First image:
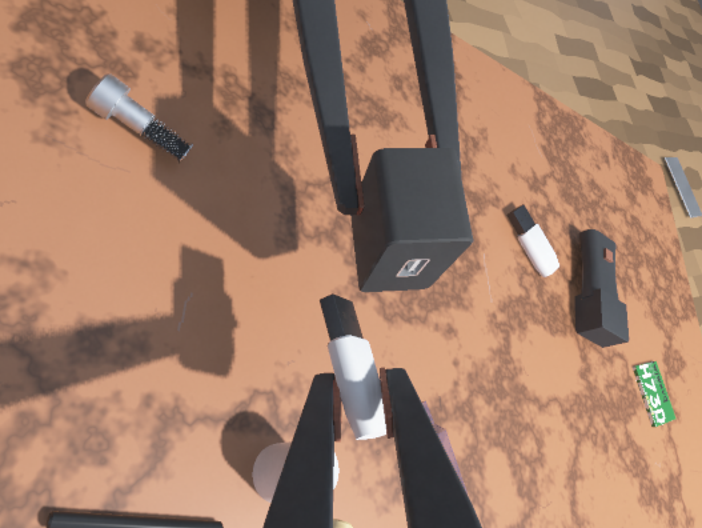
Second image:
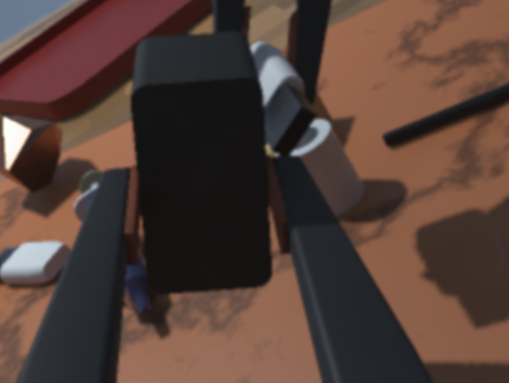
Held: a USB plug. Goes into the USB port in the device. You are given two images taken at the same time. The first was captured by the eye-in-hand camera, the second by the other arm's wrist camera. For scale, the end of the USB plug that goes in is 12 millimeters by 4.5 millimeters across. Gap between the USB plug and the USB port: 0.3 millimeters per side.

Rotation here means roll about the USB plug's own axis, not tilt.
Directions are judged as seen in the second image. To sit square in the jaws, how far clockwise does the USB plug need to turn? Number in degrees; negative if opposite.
-25

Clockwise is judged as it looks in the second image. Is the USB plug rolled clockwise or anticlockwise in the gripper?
Clockwise

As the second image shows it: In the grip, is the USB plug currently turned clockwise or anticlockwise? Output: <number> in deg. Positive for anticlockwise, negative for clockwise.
-25

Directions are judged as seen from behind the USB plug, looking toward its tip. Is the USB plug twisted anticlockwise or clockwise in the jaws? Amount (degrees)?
Anticlockwise, 25°
